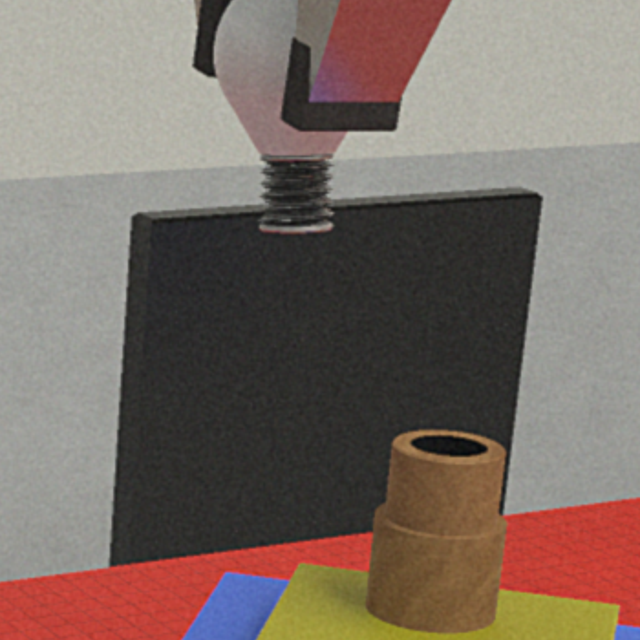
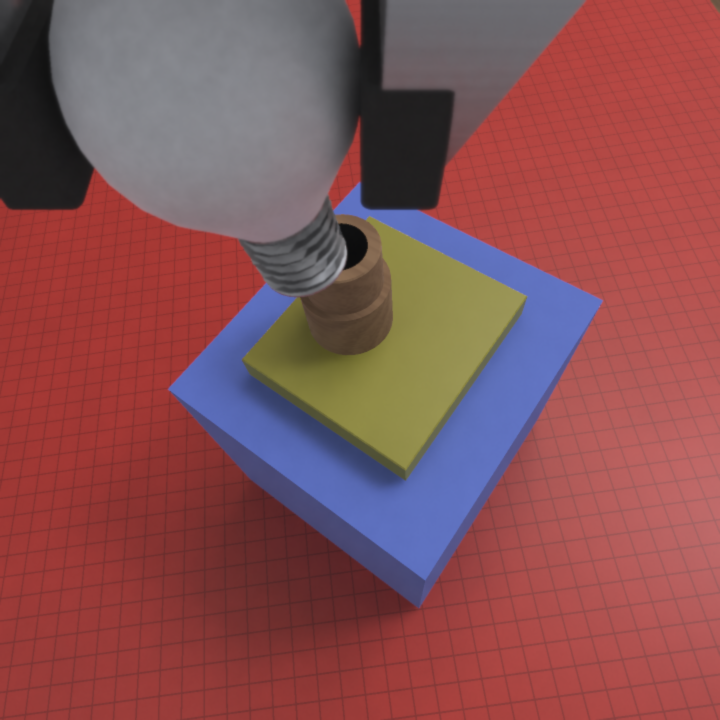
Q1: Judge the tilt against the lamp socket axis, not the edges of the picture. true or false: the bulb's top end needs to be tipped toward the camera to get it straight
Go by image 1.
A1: true
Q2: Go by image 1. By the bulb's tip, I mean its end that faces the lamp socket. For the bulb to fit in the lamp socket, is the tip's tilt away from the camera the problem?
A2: No
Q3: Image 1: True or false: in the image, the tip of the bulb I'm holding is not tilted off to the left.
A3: True
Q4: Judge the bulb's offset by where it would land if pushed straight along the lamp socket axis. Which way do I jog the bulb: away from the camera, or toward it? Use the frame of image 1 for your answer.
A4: away
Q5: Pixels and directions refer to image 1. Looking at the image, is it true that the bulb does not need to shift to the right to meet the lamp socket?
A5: No
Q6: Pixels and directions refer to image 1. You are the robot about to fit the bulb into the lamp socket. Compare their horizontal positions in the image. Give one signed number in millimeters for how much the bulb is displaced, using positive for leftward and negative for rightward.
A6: +33 mm
